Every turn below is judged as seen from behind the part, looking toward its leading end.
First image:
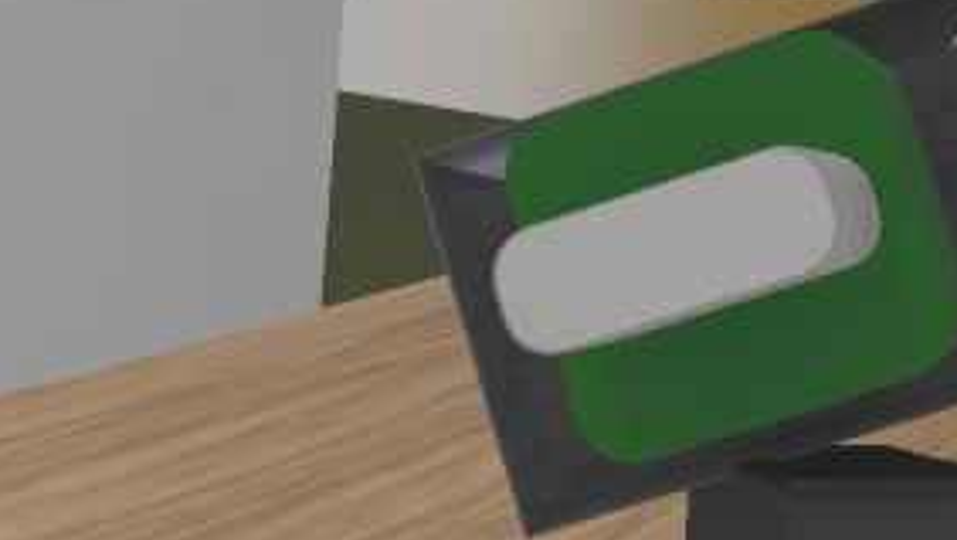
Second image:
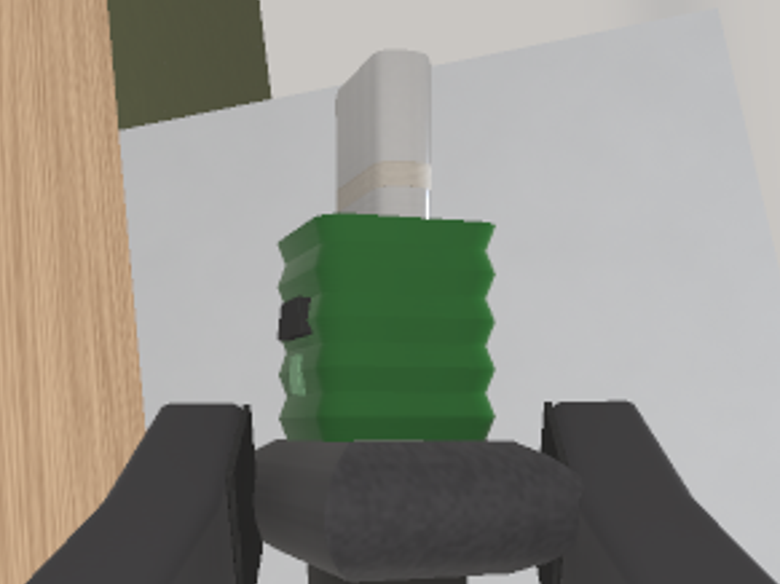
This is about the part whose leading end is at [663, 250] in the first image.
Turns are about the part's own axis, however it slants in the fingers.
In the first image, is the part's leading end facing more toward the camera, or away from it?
toward
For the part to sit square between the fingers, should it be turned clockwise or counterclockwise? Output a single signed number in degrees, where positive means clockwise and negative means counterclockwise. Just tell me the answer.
-20.0
